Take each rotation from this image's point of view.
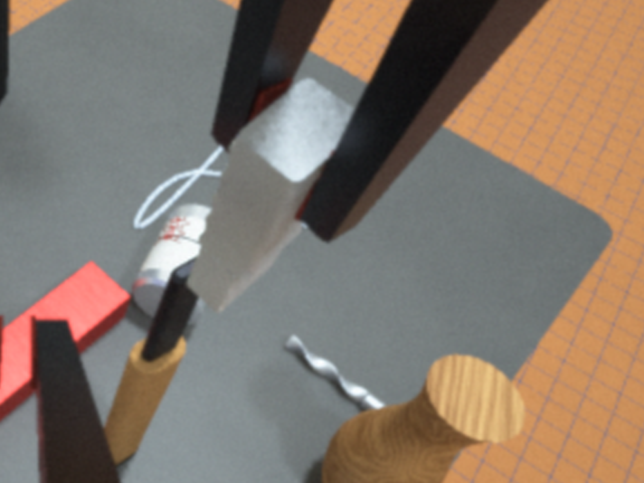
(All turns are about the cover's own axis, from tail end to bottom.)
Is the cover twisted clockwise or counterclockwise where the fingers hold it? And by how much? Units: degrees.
Counterclockwise, 6.6 degrees
